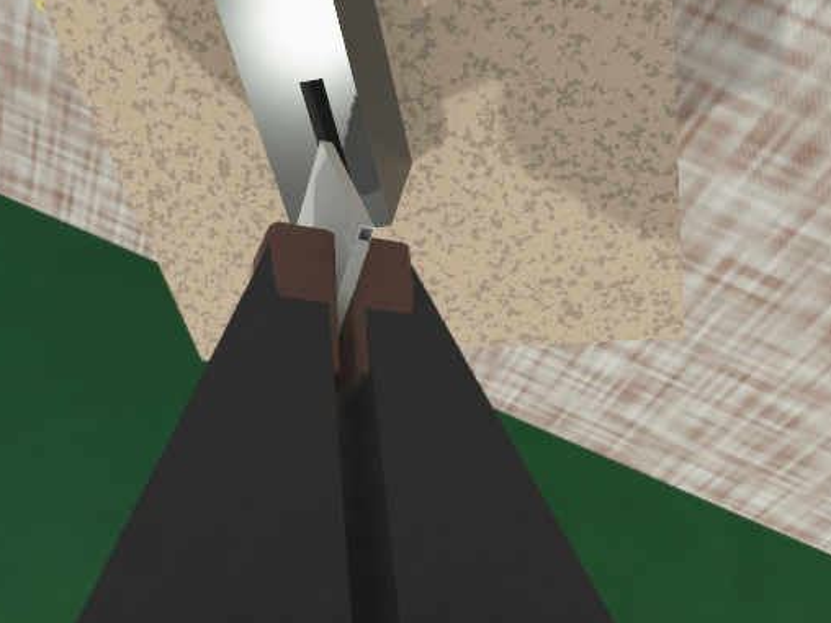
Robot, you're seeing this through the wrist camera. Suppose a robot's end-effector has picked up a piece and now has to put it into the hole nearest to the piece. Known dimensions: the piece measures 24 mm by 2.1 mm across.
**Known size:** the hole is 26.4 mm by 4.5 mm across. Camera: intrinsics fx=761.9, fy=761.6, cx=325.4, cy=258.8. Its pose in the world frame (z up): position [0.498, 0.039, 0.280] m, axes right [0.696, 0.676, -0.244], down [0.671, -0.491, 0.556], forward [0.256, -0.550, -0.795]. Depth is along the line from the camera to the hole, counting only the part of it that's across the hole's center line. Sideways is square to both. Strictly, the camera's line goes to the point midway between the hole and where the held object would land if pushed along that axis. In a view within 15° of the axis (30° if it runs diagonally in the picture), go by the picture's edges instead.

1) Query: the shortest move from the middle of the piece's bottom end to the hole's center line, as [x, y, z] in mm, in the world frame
[-2.8, 3.7, 0.0]
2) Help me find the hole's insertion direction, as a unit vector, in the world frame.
[0.00, 0.00, -1.00]
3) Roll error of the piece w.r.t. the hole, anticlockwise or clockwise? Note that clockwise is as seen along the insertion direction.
clockwise
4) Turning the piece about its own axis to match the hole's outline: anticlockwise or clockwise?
anticlockwise
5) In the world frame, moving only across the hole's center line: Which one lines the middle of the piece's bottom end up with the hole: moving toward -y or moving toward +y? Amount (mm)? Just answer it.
+y, 3.7 mm
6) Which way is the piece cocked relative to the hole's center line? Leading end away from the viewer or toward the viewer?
away
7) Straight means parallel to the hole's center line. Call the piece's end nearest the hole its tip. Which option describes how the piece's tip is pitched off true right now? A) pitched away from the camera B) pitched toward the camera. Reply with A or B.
A
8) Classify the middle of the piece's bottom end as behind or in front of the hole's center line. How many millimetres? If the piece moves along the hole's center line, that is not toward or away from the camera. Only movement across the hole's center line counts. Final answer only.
behind, 4.5 mm
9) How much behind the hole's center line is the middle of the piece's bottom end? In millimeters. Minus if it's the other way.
4.5
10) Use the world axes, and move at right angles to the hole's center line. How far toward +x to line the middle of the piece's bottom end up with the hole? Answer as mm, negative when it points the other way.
-2.8
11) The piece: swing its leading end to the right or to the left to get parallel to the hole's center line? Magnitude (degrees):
right, 19.4°
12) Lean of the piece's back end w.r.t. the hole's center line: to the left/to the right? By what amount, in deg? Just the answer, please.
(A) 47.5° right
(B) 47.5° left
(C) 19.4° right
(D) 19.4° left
C
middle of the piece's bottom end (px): (308, 204)
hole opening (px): (330, 147)
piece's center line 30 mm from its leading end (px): (340, 294)
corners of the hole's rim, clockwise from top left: (299, 82), (322, 78), (358, 206), (336, 209)
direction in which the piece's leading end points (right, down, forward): [-0.17, -0.49, 0.86]
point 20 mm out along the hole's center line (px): (301, 200)
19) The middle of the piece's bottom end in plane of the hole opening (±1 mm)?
no
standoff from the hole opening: 13.5 mm
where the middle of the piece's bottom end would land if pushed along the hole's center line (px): (326, 169)
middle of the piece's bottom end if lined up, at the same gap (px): (311, 181)
